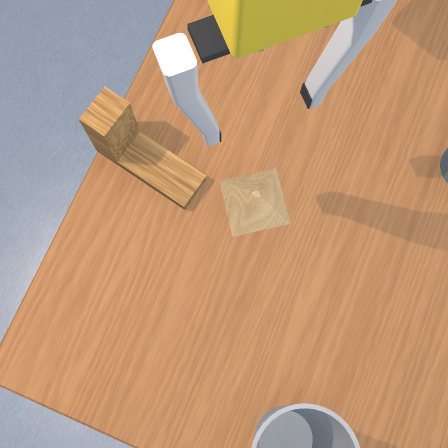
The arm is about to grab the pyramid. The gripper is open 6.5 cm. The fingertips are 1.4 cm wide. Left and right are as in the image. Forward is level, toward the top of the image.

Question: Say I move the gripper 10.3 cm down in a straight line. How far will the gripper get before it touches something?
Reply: All the way
